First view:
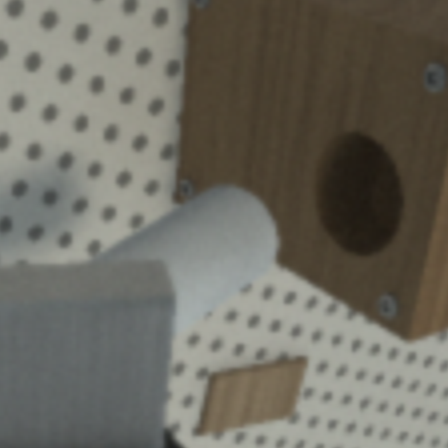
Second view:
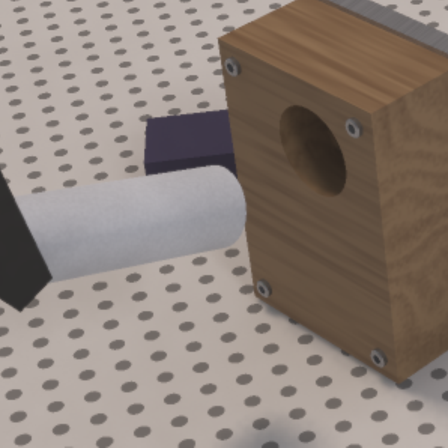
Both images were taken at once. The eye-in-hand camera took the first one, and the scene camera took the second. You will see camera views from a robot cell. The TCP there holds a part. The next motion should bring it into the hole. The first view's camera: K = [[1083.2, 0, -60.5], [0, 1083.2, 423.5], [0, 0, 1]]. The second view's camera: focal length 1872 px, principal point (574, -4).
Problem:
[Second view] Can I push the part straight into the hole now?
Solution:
No. Swing the part's tail end 14.9 degrees toward the bottom of the picture and 14.0 degrees to the far side, pivoting on its tip. Then slide it straight in.
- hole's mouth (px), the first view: (356, 195)
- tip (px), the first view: (231, 234)
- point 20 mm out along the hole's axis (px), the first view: (268, 218)
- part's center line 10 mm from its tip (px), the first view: (199, 255)
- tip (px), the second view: (218, 206)
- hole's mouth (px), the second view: (312, 151)
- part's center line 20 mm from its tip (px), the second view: (145, 219)
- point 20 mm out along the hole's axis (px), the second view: (244, 189)
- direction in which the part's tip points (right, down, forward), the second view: [0.62, -0.05, 0.78]
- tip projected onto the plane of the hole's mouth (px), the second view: (315, 152)
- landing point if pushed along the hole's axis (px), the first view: (356, 200)
